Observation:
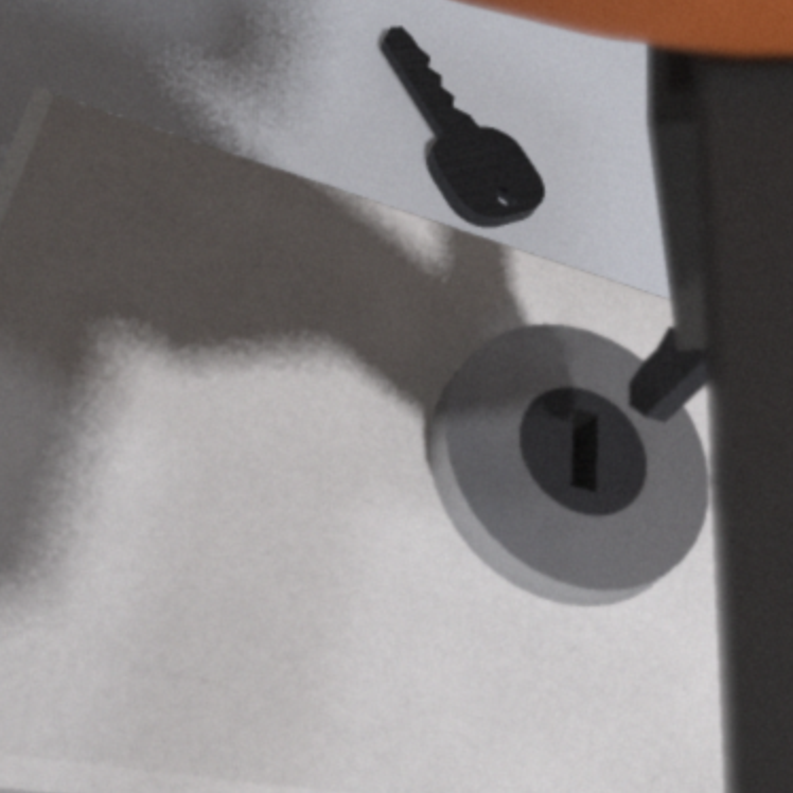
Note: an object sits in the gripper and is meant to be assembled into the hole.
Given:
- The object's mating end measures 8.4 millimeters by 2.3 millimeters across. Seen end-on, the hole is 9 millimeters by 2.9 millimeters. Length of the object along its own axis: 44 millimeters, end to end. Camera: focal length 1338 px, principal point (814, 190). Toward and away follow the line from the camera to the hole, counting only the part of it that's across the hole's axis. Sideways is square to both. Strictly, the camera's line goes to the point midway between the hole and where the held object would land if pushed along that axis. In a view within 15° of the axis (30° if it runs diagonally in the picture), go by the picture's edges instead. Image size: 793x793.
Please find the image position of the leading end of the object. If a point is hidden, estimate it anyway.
(638, 397)
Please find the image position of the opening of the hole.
(584, 449)
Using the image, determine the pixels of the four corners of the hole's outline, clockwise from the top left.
(573, 408), (598, 415), (596, 492), (570, 486)
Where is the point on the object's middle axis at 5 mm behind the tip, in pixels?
(665, 371)
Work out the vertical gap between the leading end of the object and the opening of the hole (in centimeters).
1.08 cm
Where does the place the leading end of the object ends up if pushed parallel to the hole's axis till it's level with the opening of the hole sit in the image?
(585, 449)
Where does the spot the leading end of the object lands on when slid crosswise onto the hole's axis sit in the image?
(638, 397)
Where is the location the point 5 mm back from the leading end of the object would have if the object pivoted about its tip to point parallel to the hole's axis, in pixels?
(665, 370)
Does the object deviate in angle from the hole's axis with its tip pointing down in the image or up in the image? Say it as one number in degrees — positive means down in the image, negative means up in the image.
0
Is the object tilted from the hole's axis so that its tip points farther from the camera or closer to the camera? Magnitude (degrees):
farther, 1°
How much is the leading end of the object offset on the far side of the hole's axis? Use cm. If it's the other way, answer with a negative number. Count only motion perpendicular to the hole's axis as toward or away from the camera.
0.01
